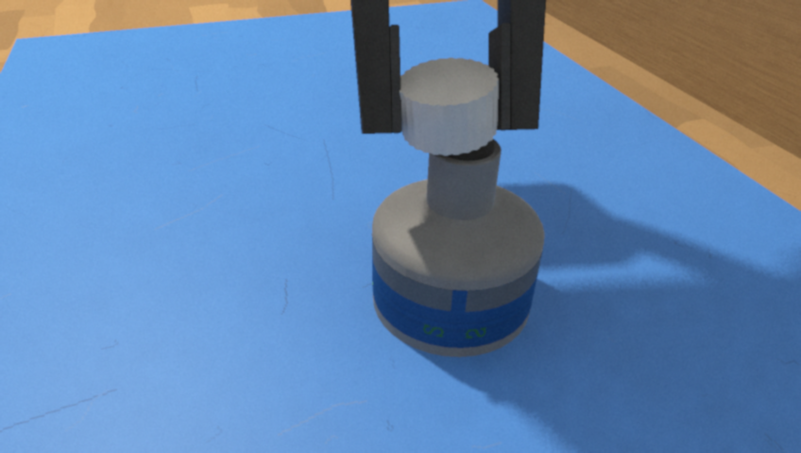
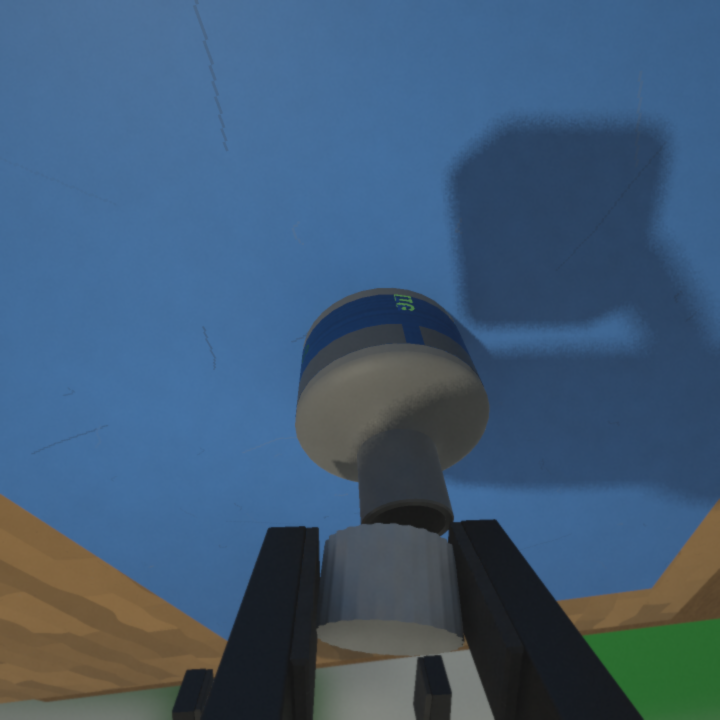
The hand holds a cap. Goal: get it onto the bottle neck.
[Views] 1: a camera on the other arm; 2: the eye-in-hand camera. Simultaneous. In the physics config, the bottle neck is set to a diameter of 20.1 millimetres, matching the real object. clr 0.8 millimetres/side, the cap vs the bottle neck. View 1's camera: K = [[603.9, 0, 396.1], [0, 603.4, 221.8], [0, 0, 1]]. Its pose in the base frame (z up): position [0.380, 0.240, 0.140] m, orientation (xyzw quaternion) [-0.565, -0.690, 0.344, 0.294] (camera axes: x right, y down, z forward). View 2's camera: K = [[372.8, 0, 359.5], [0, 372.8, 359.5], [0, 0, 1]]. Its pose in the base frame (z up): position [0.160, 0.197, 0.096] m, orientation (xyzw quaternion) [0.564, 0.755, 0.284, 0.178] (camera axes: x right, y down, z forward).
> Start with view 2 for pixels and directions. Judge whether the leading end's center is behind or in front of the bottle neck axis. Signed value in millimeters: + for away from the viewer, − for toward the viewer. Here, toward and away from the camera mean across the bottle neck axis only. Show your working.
View 2: leading end at (388, 551), bottle neck at (407, 525)
View 1: leading end at (449, 128), bottle neck at (465, 146)
Let g be the gap along the axis, d the offset away from view 2's camera, and s the offset to the right in view 2
s ≈ -4.7 mm
In view 2 it looks 4.2 mm out along the axis: 0.9 g + 0.44 d + 0.01 s = 4.2
In view 1 it looks 4.4 mm out along the axis: 0.88 g - 0.45 d + 0.18 s = 4.4
Solving: g = 5.3 mm, d = -1.2 mm
So: -1.2

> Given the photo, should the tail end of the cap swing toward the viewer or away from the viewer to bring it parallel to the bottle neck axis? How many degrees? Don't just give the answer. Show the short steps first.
If it were straight, the cap would be seen about 67° from end-on
It's seen about 70° from end-on
Its tail end leans 70 - 67 = 3° away from the viewer, so its leading end points toward the viewer
So: 3° toward

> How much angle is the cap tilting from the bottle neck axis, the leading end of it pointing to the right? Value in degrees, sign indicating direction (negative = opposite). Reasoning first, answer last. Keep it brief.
Leading end at (388, 551)
10 mm back along its center line: (387, 609)
If it were straight, that would be at (394, 608)
The difference has a component of 6.7 px to the left
At about 5.51 px/mm, that's 6.7 / 5.51 = 1.2 mm
Its tail end leans asin(1.2 / 10) = 7° that way, so its leading end points to the right
So: +7

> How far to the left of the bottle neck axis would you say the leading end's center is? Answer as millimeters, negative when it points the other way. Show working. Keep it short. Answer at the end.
Leading end at (388, 551), bottle neck at (407, 525)
Gap along the axis ≈ 5.4 mm
Pushed straight on, it lands at (385, 525)
Its miss has a component of 21.8 px to the left
Scale that way ≈ 4.69 px/mm
Offset = 21.8 / 4.69 = 4.6 mm
So: +4.6

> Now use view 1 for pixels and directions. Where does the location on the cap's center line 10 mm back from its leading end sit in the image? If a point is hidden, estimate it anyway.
(448, 95)

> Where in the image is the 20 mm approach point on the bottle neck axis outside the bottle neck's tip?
(471, 78)

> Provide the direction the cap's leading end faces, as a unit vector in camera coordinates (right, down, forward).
[0.09, 0.76, 0.65]

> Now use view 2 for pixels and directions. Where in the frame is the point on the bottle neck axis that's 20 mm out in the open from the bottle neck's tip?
(424, 638)

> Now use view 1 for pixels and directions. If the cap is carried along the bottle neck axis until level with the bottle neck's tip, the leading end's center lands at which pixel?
(448, 145)

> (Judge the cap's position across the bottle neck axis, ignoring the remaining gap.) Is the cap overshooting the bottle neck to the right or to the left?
left

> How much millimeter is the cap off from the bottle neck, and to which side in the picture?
4.8 mm to the left
